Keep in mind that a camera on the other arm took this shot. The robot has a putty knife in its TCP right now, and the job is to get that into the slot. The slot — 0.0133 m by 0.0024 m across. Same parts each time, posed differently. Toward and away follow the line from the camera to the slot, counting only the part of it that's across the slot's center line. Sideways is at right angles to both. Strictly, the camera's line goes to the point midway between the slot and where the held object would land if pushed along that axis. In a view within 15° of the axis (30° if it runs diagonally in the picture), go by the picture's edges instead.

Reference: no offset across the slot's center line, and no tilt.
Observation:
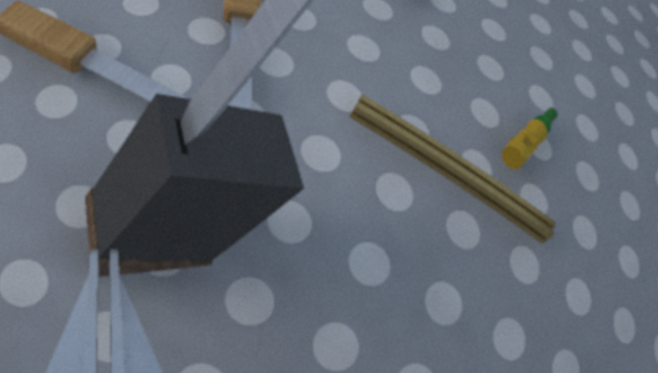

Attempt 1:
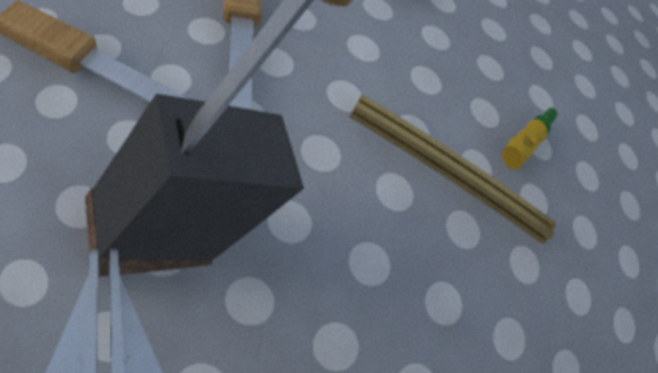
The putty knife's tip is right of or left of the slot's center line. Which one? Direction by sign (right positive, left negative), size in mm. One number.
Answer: 2

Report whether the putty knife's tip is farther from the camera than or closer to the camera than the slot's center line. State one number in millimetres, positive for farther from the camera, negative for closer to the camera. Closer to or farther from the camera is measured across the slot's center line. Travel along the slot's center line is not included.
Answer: -2

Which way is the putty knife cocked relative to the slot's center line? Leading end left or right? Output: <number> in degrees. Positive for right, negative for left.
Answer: 0

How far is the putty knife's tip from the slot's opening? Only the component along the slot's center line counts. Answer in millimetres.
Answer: 0 mm

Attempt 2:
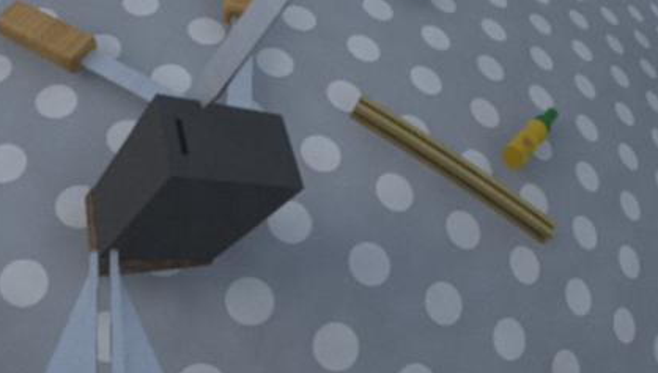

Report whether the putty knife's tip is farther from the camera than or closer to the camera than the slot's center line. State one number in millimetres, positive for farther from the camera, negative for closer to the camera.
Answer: 14

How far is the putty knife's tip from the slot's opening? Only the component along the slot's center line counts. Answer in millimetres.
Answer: 4 mm

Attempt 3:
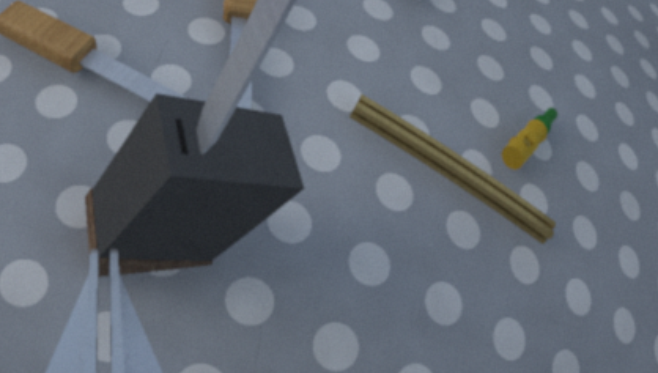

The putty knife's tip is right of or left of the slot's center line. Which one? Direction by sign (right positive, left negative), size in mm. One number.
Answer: 5

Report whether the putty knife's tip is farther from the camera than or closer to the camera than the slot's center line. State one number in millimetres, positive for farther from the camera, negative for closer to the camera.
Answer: -7

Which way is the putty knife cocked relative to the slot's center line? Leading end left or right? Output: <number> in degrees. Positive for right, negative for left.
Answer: 8

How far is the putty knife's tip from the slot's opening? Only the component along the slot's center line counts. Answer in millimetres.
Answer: 10 mm

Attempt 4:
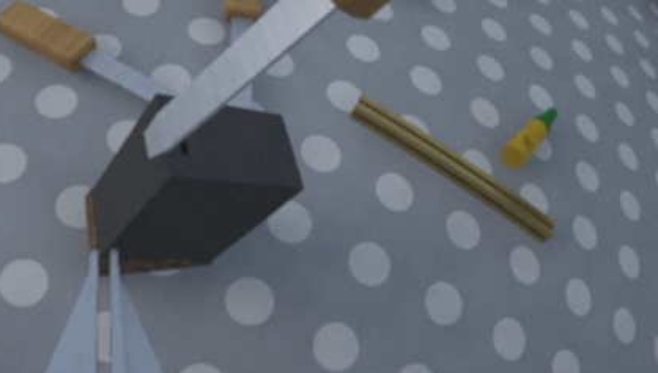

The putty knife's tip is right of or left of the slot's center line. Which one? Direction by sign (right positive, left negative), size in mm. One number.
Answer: -6

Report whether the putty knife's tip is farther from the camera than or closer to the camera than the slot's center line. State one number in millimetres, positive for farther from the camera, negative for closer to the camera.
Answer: -13

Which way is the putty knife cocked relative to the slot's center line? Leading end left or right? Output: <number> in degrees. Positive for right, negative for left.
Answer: -9

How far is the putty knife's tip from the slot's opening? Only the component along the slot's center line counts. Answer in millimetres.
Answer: 2 mm
